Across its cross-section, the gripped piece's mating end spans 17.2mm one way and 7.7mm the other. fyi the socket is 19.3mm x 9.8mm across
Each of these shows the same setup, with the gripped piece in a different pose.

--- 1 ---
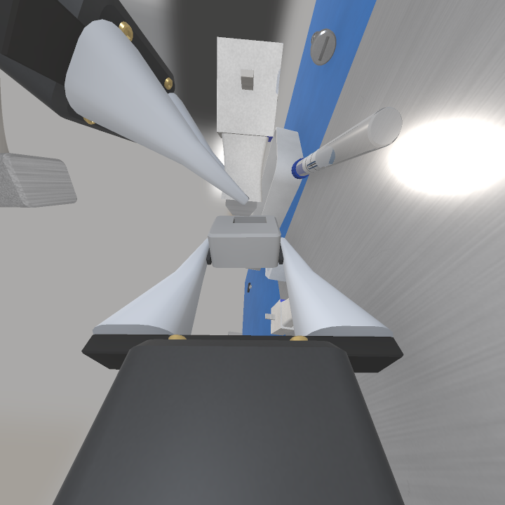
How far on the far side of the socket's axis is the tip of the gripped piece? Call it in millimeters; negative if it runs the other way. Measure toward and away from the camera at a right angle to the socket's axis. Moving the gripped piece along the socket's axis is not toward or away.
0.3
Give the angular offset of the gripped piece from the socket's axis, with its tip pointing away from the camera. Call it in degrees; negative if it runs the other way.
-10
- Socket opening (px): (249, 219)
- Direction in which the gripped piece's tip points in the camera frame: [-0.07, 0.92, 0.38]

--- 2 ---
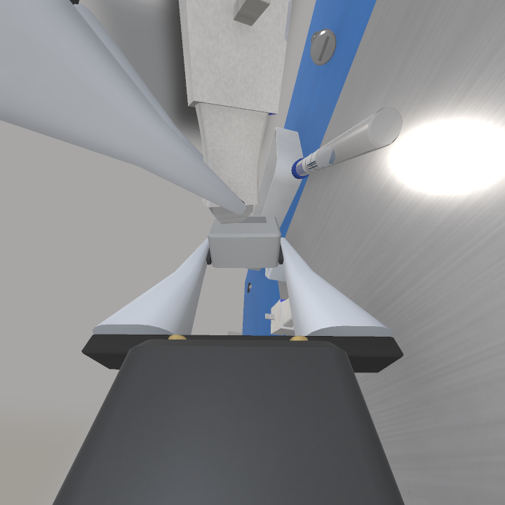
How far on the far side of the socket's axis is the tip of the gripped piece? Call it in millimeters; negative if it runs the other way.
-23.8
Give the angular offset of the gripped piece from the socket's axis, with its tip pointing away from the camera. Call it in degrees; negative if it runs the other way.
0
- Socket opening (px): (249, 219)
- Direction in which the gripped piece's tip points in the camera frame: [-0.07, 0.83, 0.55]

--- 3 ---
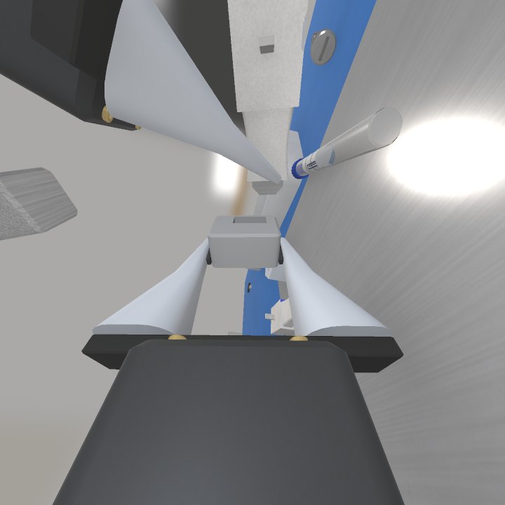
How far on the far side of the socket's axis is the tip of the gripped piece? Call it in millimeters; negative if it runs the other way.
10.2
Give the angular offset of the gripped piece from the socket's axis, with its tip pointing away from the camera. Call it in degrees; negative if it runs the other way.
6
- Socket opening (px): (249, 219)
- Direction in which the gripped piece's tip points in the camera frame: [0.07, 0.77, 0.63]

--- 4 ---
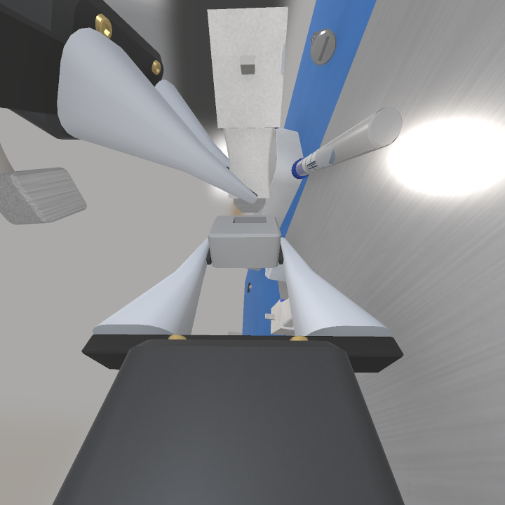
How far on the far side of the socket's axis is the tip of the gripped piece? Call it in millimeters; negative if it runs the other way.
0.0
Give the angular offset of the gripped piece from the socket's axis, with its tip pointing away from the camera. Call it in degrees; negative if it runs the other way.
0
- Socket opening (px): (249, 219)
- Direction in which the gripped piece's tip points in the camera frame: [0.01, 0.84, 0.55]

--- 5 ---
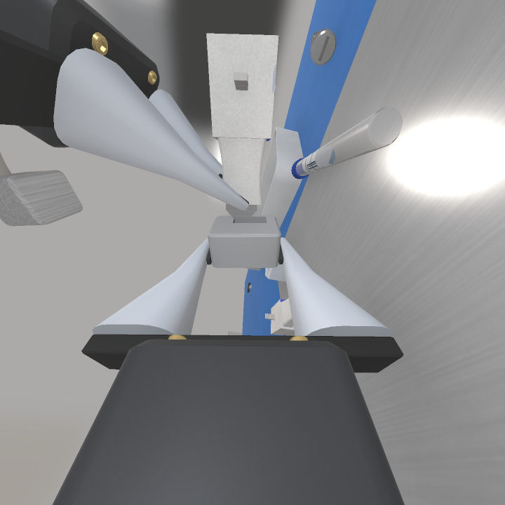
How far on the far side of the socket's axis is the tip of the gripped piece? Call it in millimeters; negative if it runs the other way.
0.4
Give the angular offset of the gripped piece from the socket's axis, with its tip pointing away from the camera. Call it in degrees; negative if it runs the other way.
-4
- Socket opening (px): (249, 219)
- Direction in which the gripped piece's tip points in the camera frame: [-0.03, 0.88, 0.48]

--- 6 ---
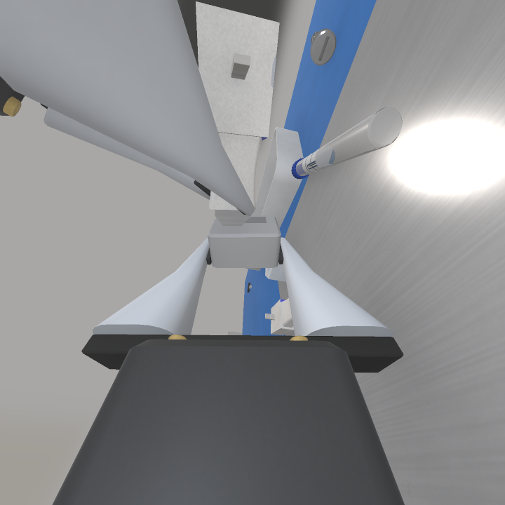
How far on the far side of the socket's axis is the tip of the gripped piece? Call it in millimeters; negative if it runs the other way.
-12.5
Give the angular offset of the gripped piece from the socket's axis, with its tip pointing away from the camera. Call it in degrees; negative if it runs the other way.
-7
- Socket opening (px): (249, 219)
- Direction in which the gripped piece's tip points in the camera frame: [-0.07, 0.89, 0.44]

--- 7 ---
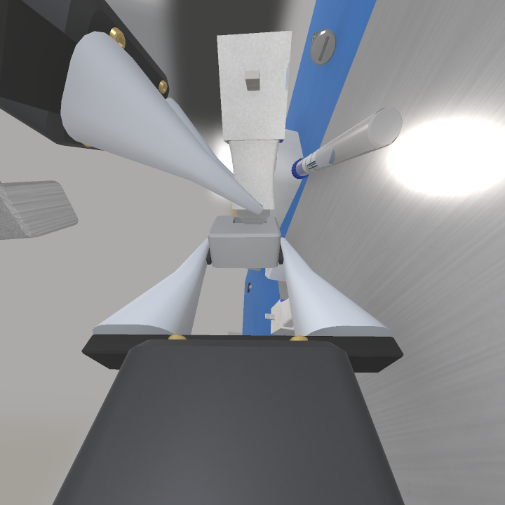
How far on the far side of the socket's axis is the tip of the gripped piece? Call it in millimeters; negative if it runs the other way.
-6.0
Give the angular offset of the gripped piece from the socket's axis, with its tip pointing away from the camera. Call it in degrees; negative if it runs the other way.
-7
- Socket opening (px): (249, 219)
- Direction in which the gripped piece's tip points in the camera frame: [0.01, 0.90, 0.44]

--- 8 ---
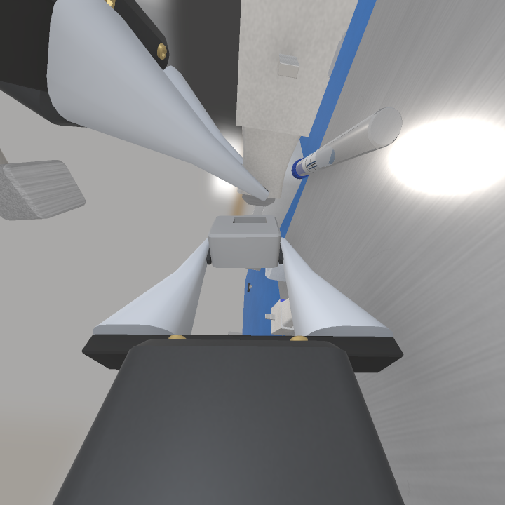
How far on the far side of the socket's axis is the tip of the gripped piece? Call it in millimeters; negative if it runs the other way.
1.0
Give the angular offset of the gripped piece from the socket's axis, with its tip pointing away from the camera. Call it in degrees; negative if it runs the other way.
25
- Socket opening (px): (249, 219)
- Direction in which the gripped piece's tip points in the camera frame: [-0.11, 0.53, 0.84]
